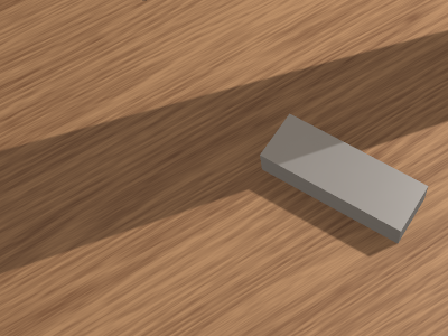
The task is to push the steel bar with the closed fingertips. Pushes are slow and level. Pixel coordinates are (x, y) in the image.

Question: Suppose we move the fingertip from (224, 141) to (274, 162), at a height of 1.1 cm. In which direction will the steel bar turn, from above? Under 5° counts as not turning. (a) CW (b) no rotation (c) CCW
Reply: b
